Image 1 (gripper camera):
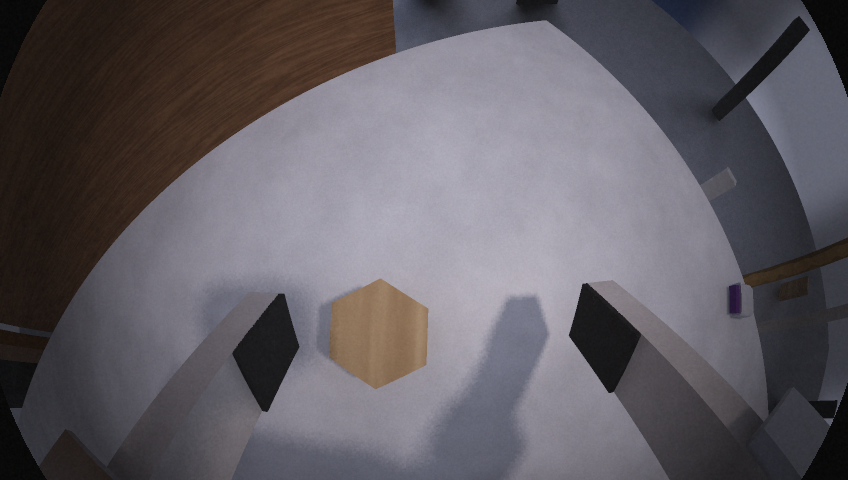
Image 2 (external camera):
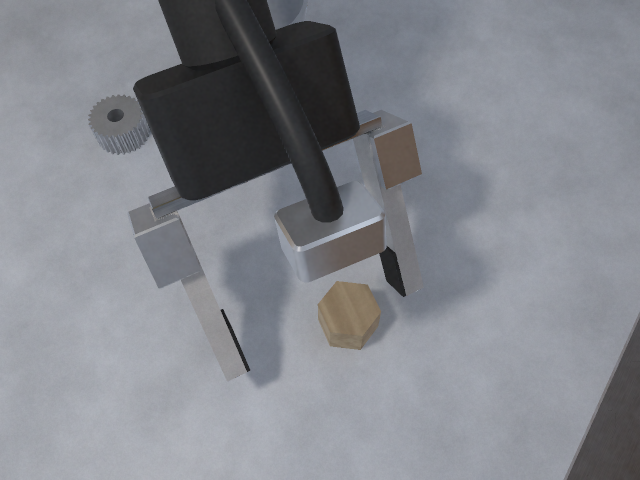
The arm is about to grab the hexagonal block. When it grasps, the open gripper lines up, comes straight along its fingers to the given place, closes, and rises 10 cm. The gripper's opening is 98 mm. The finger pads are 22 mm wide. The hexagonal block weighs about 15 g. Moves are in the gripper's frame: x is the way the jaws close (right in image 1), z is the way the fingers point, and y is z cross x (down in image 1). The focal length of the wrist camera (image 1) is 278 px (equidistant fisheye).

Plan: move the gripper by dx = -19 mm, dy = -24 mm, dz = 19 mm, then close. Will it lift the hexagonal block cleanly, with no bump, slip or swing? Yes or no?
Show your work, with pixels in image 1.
Open fingertips: (257, 237) and (517, 230)
Their height above the table: 30 mm
Way in: clear.
Between the pads: nothing. They close 3 mm to the side of it.
Answer: No
